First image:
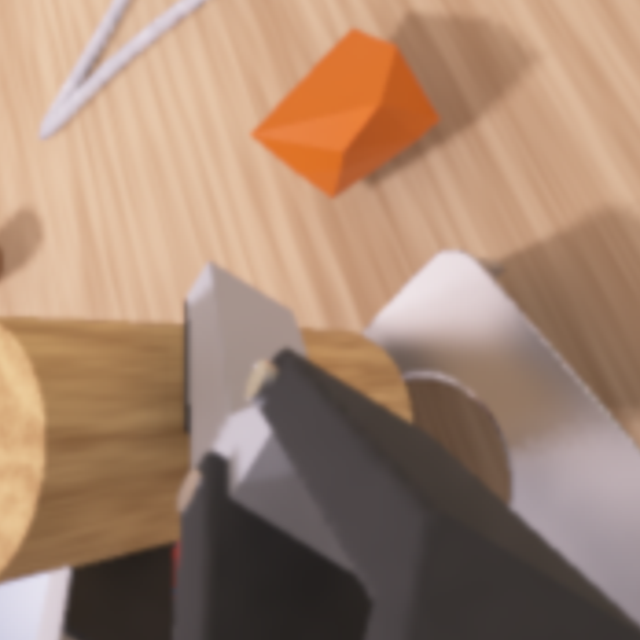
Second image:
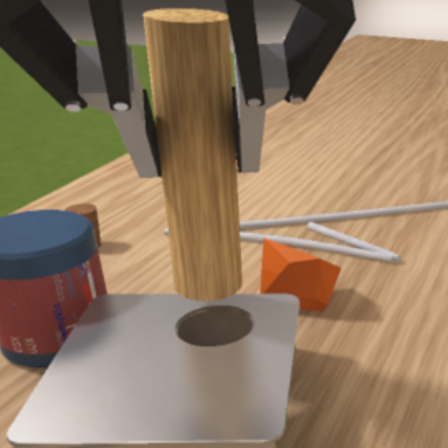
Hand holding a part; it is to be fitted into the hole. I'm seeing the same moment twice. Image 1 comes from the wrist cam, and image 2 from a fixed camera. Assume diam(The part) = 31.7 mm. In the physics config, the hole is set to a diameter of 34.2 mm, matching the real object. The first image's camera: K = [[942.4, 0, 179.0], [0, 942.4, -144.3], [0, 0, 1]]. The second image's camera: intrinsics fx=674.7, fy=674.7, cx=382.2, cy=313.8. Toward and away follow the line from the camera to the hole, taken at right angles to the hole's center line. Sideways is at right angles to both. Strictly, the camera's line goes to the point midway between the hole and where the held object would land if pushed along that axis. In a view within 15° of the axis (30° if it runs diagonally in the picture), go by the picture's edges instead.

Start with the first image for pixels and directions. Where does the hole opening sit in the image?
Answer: [432, 465]
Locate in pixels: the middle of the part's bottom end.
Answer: [344, 408]
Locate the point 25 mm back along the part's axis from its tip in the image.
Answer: [291, 413]
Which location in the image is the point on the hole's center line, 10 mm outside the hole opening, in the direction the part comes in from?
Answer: [413, 469]
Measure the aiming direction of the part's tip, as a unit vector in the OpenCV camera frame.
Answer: [0.56, 0.38, 0.73]
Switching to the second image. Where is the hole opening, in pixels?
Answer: [214, 324]
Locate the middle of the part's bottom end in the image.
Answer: [208, 284]
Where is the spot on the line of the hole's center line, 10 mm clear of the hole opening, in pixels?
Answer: [212, 306]
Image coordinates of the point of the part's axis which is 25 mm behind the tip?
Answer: [204, 236]
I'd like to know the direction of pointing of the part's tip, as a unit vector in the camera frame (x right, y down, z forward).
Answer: [-0.06, 0.85, 0.53]
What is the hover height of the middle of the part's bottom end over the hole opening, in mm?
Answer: 12.0 mm
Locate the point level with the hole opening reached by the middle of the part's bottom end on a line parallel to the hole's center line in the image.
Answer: [211, 305]
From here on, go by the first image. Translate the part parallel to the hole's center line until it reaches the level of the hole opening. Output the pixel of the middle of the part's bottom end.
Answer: [368, 405]
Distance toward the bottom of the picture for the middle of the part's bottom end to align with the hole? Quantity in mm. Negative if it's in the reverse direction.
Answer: 13.3
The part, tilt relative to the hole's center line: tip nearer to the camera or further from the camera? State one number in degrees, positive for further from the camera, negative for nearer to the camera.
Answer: 2
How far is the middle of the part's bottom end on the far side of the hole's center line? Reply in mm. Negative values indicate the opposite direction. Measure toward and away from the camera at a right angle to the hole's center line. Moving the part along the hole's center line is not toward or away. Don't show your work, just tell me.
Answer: 12.4
